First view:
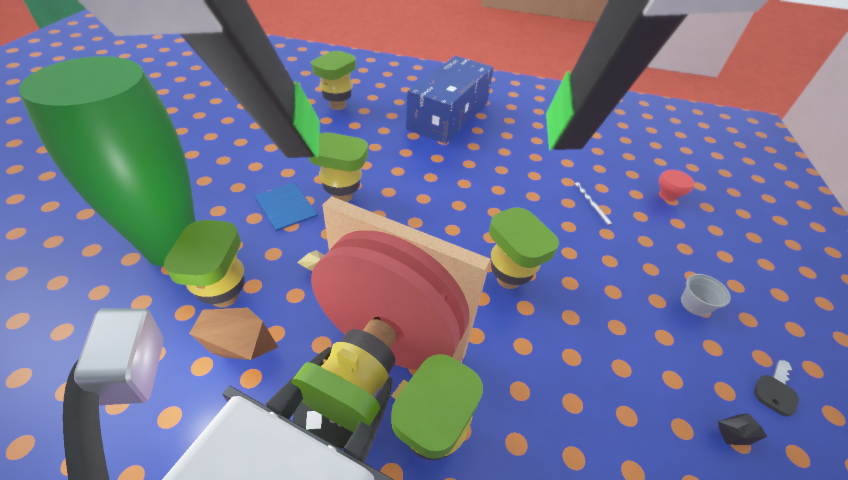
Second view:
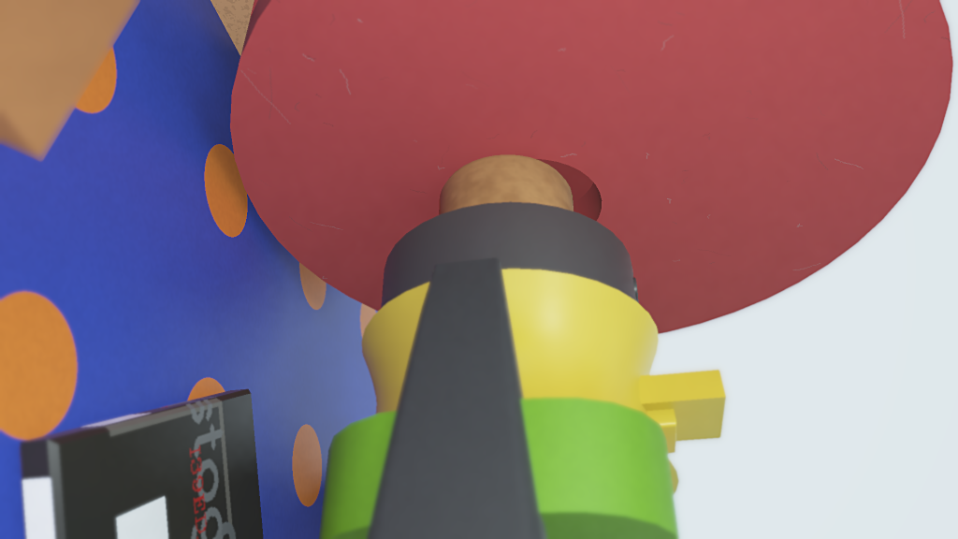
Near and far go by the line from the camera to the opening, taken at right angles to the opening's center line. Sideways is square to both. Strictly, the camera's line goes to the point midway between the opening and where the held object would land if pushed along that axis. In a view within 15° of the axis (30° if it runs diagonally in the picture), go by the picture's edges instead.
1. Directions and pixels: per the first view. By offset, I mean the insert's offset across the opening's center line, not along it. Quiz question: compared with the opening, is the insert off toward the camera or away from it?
Away from it
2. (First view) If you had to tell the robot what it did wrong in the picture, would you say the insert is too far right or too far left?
I'd say it's too far left.
